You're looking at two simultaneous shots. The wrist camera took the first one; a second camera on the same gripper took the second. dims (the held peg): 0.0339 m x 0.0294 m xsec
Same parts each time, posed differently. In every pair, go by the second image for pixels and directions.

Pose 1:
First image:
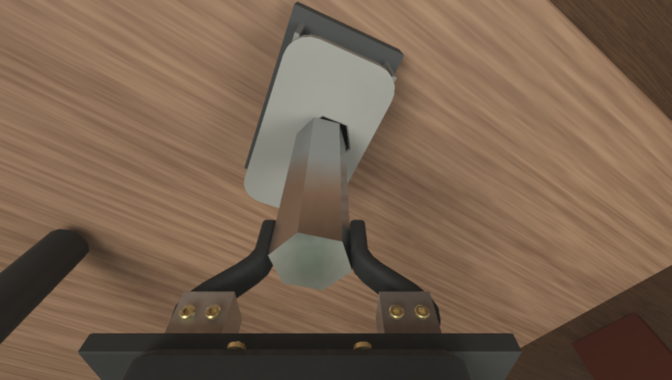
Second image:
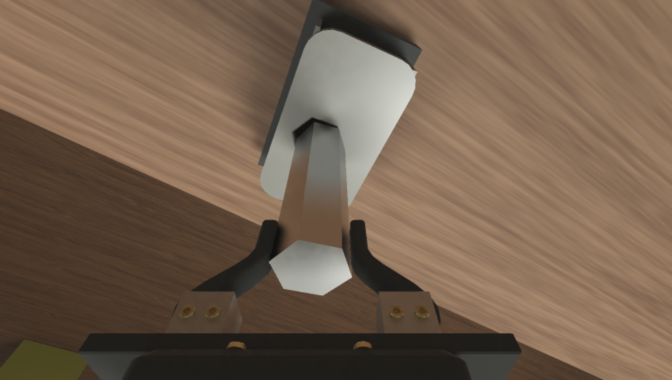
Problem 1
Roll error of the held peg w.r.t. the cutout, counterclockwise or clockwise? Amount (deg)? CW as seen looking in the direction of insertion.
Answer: Counterclockwise, 7°
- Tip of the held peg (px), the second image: (321, 144)

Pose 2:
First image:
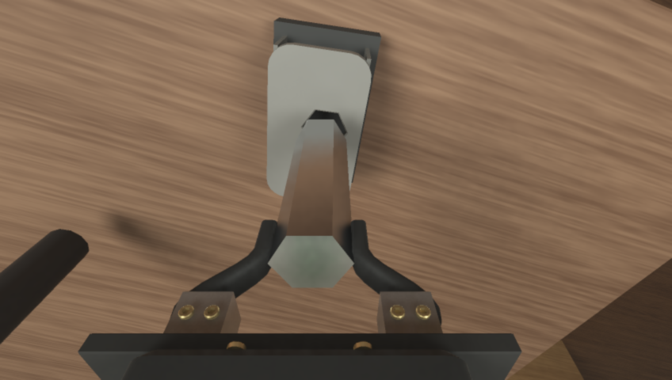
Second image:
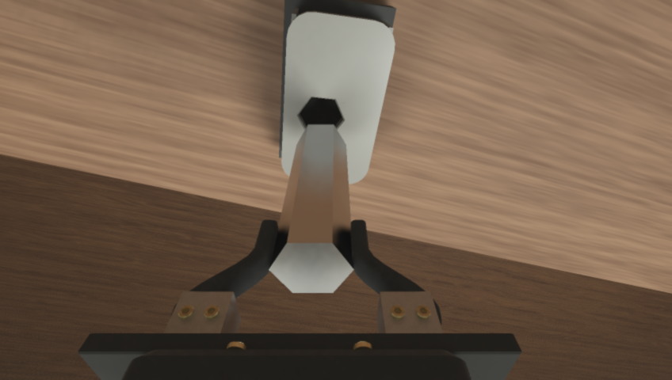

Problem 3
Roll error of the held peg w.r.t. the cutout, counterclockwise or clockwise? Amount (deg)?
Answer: Counterclockwise, 7°
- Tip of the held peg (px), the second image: (321, 144)

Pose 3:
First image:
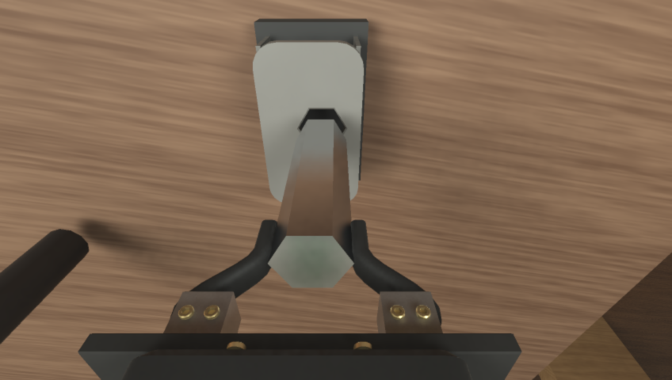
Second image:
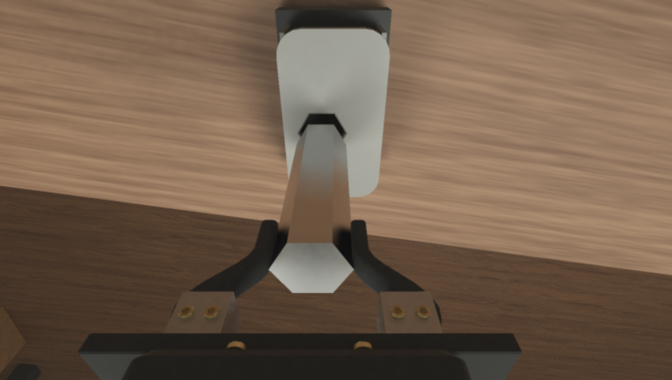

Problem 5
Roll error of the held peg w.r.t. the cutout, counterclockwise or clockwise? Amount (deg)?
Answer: 0°
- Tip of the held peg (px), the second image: (321, 144)

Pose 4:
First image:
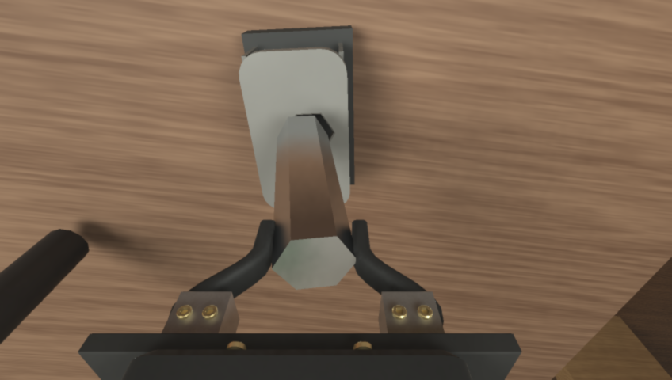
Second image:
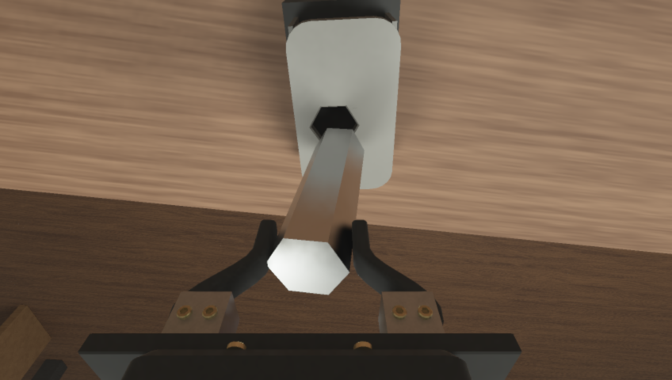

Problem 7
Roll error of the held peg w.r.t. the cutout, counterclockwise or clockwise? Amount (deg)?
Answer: Clockwise, 3°
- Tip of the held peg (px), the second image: (339, 148)

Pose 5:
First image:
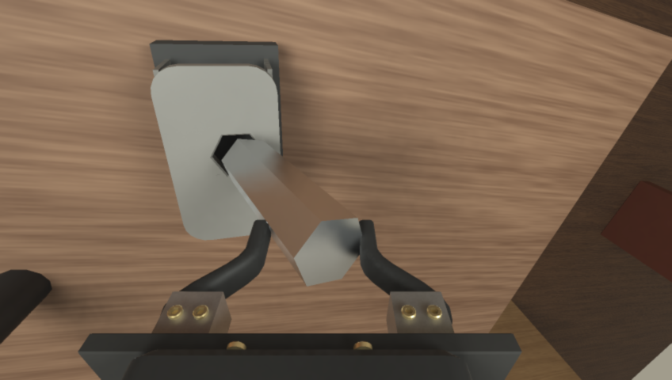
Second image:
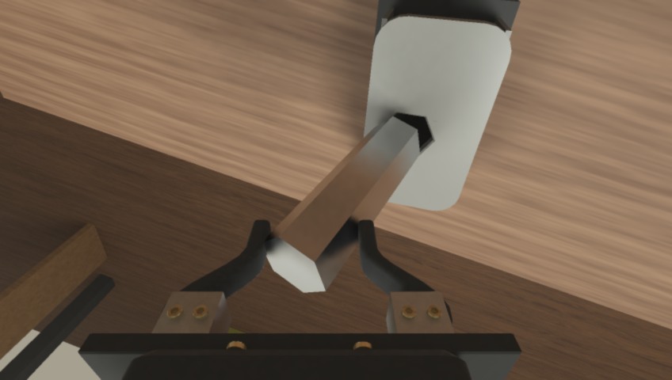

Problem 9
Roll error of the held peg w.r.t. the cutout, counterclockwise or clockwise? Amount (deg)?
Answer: Clockwise, 13°
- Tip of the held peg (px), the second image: (396, 140)

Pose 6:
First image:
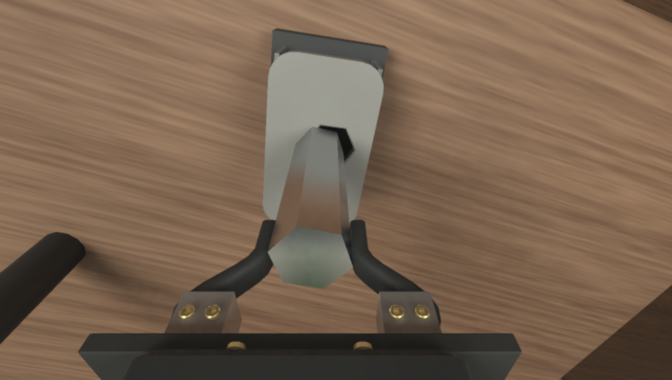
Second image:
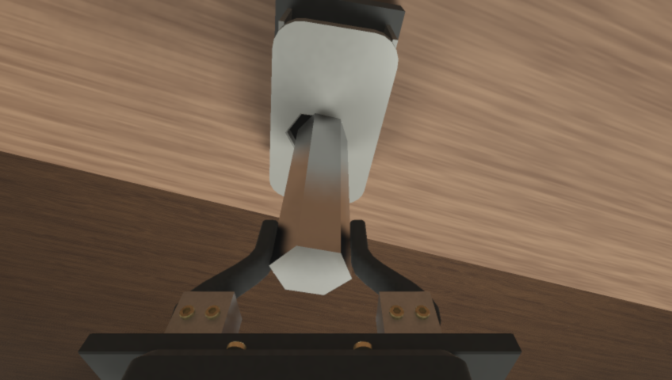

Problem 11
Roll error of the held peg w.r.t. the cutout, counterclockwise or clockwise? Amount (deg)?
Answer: Clockwise, 5°
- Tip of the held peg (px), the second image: (322, 135)
